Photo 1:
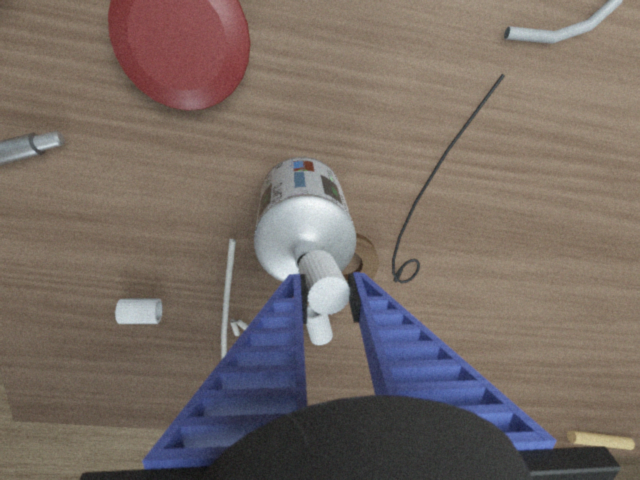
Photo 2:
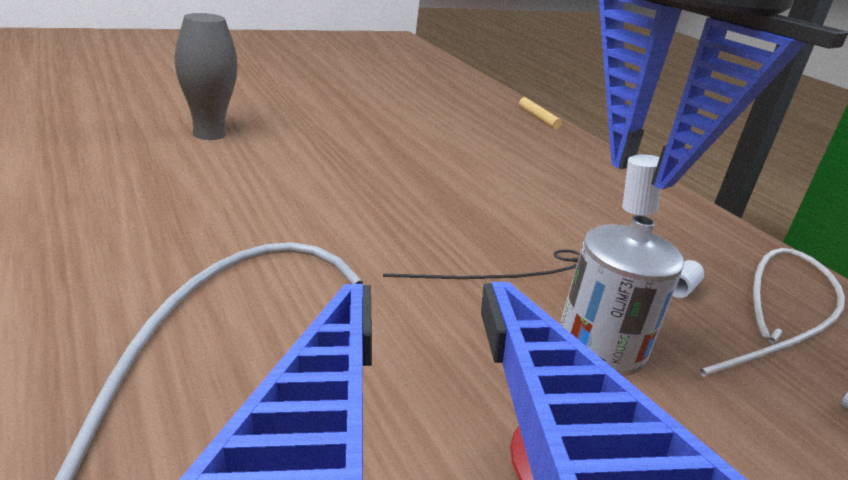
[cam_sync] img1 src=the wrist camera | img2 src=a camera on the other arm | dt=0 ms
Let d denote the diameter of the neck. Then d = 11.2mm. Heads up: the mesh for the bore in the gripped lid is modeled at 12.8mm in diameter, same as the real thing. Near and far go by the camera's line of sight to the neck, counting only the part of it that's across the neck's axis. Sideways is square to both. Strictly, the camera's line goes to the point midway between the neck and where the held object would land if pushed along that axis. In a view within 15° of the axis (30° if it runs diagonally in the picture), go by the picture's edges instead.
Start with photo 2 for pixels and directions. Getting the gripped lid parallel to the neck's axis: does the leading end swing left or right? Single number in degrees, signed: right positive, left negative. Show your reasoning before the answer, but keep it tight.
Leading end at (639, 208)
20 mm back along its center line: (645, 170)
If it were straight, that would be at (652, 171)
The difference has a component of 6.9 px left
At about 2.16 px/mm, that's 6.9 / 2.16 = 3.2 mm
Its tail end leans asin(3.2 / 20) = 9° that way, so its leading end points right
Final answer: -9

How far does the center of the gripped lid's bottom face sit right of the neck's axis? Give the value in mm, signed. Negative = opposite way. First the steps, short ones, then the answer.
Leading end at (639, 208), neck at (643, 220)
Gap along the axis ≈ 5.0 mm
Pushed straight on, it lands at (637, 216)
Its miss has a component of 7.5 px left
Scale that way ≈ 2.09 px/mm
Offset = 7.5 / 2.09 = 3.6 mm
Final answer: -3.6

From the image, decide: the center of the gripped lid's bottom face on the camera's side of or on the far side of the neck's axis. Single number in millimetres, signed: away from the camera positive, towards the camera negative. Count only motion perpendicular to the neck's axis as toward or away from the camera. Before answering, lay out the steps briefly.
Photo 2: leading end at (639, 208), neck at (643, 220)
Photo 1: leading end at (316, 267), neck at (307, 262)
Let g be the gap along the axis, d the offset away from photo 2's camera, and s the offset to the right in photo 2
s ≈ -3.6 mm
In photo 2 it looks 5.3 mm out along the axis: 0.91 g + 0.4 d = 5.3
In photo 1 it looks 2.7 mm out along the axis: 0.52 g + 0.78 d + 0.35 s = 2.7
Solving: g = 5.1 mm, d = 1.7 mm
Final answer: 1.7
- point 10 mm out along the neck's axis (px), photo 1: (308, 274)
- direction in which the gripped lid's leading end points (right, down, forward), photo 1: [-0.20, -0.39, 0.90]
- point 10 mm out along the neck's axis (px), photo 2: (649, 202)
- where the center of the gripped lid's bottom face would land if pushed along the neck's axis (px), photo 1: (315, 261)

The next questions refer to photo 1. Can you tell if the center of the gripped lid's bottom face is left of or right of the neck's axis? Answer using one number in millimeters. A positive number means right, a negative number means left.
4.0

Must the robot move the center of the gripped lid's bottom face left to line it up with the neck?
yes
